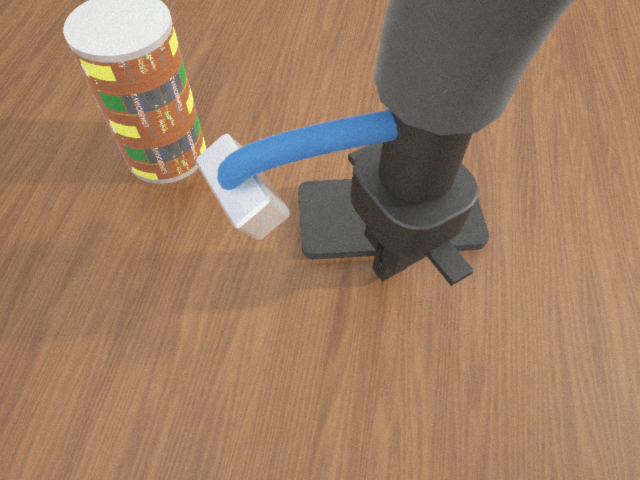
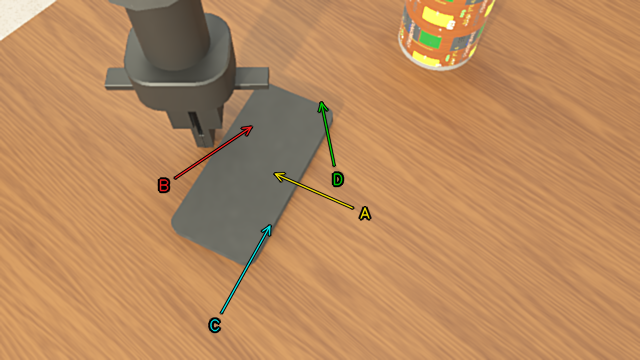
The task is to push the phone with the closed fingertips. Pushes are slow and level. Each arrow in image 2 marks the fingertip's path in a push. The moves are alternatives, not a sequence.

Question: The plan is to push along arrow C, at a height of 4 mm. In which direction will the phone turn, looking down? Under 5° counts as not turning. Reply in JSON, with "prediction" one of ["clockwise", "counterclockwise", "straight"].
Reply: {"prediction": "counterclockwise"}

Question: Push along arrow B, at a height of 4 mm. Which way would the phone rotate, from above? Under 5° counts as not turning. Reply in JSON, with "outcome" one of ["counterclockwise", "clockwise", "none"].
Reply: {"outcome": "clockwise"}
